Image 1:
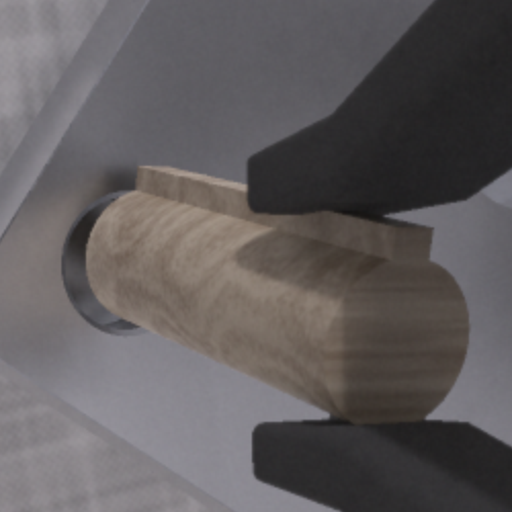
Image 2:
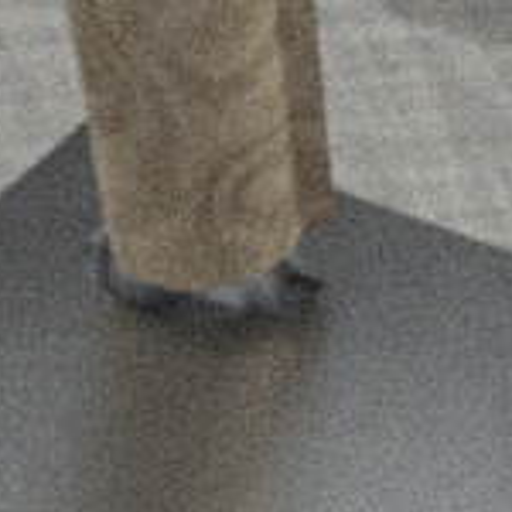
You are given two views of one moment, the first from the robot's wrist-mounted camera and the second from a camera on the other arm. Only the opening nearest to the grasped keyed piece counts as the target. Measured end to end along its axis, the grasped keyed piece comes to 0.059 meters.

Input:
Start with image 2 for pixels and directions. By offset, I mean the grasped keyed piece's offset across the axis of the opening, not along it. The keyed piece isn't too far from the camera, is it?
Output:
No, it isn't.

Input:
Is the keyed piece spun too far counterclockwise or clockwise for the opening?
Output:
Counterclockwise

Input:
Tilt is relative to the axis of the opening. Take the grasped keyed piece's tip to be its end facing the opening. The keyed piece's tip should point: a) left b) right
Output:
a

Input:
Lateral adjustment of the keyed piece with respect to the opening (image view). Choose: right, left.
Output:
Left

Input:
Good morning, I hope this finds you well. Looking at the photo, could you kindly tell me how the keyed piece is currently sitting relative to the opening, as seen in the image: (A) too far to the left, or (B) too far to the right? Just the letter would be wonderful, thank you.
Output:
B

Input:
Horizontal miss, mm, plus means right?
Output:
1 mm

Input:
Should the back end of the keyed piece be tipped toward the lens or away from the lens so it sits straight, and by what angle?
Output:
Away from the lens, 4°
